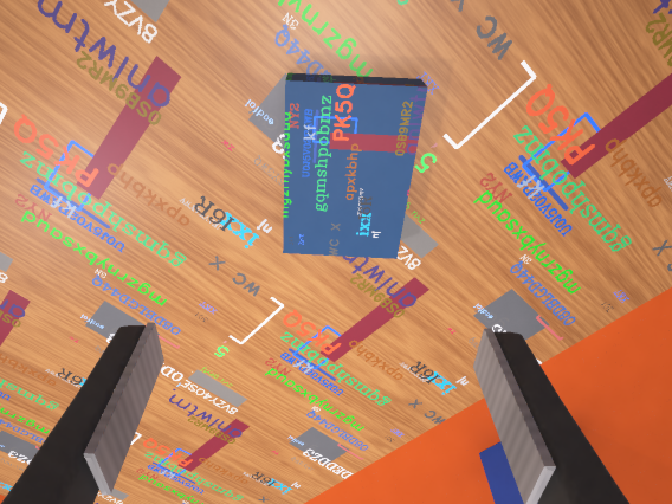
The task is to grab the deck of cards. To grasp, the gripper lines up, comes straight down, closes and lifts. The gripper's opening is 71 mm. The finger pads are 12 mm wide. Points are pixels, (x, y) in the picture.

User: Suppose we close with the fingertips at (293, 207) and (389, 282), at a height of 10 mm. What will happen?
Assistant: A finger hits the deck of cards on the way in.
